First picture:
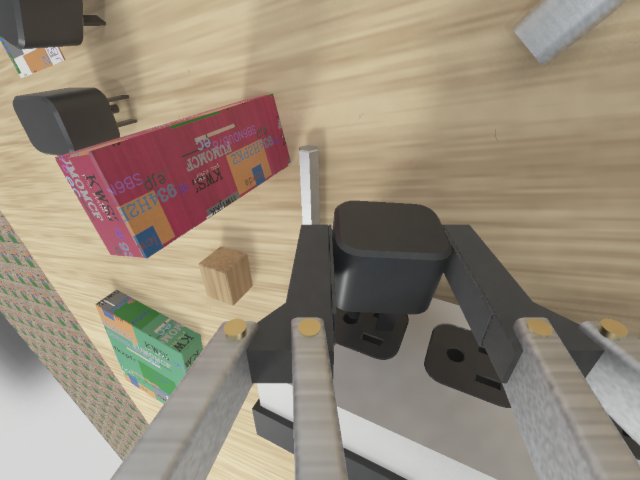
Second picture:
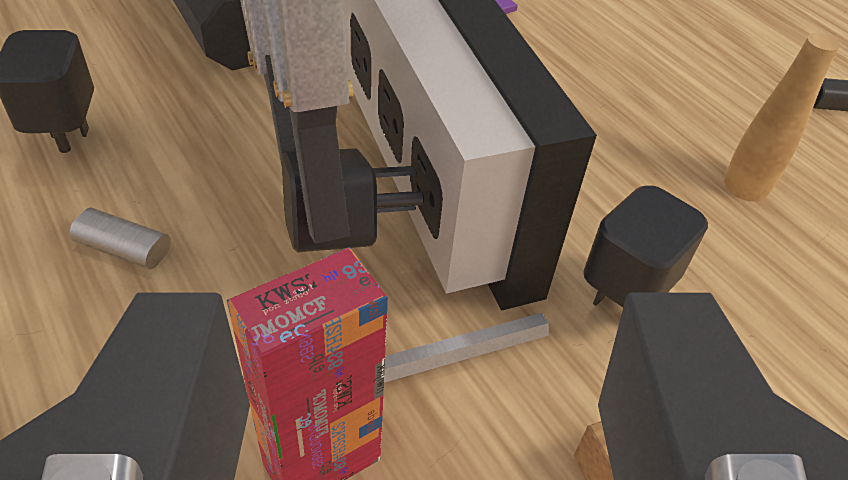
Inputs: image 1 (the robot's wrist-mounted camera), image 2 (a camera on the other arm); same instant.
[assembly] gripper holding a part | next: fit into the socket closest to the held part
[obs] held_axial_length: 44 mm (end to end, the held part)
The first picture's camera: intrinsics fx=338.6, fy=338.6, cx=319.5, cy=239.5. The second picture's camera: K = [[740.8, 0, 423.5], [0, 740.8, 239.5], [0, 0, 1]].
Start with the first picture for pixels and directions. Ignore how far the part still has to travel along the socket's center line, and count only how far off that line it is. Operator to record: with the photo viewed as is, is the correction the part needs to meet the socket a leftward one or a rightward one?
Leftward
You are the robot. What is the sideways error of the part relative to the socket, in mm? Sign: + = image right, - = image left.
+1.0 mm
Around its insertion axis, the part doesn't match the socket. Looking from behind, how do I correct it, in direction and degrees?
Clockwise by 26°
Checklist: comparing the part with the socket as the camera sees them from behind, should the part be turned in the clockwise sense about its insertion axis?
Yes
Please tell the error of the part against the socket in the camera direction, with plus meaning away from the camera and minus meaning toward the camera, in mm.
+1.9 mm
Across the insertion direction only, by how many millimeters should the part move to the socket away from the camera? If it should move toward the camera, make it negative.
-1.9 mm
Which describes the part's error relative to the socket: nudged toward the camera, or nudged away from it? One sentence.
It's nudged away from the camera.
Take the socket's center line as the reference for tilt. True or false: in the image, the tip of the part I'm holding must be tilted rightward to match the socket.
True
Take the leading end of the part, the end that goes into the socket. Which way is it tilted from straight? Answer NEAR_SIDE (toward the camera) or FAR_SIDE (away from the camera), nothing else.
FAR_SIDE
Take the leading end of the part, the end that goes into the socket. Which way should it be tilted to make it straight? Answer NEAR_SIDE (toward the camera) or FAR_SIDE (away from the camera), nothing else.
NEAR_SIDE
